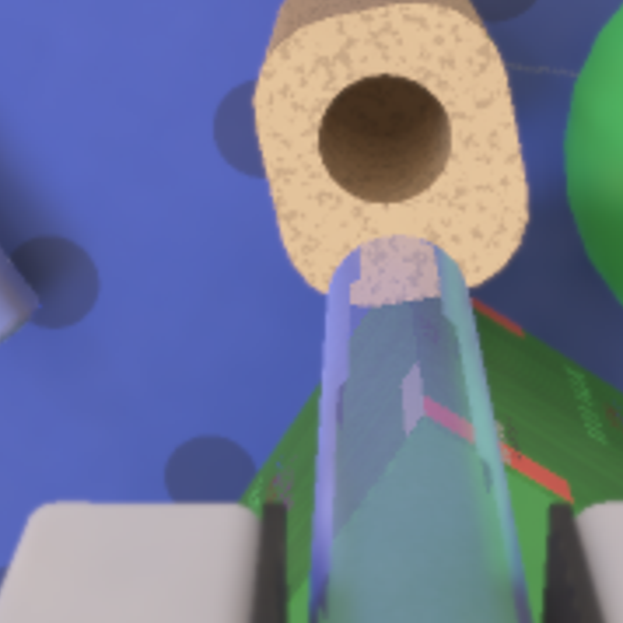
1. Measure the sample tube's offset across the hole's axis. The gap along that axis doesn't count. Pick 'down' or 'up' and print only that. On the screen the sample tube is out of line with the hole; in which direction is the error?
down

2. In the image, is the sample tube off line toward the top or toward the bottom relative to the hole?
Toward the bottom
